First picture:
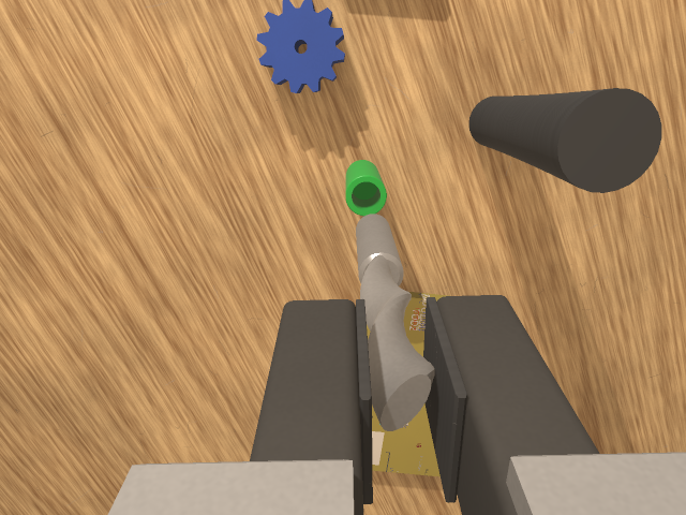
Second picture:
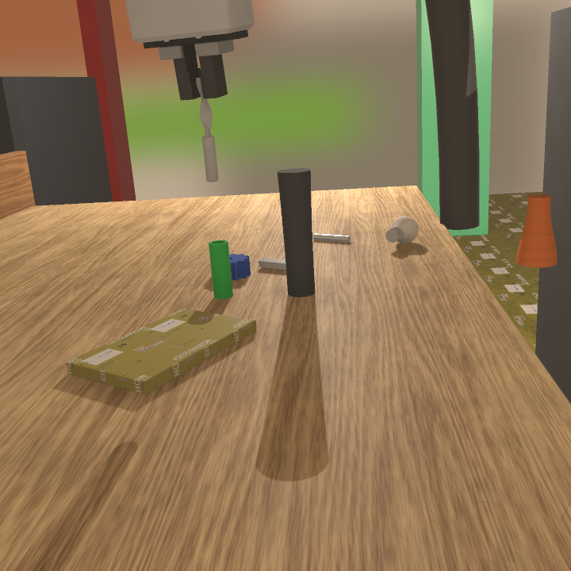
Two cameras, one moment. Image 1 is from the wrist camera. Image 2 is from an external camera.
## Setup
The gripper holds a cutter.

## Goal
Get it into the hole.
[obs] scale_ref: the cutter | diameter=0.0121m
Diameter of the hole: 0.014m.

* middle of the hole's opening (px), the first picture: [366, 196]
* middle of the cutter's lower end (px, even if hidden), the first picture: [372, 229]
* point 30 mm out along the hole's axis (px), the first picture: [368, 210]
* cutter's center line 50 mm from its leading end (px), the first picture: [383, 284]
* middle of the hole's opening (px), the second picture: [218, 242]
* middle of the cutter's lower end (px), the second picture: [212, 181]
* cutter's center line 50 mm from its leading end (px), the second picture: [207, 129]
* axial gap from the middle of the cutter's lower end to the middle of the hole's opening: 61.8 mm
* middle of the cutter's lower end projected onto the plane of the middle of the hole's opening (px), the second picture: [218, 242]
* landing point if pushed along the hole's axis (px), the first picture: [366, 194]
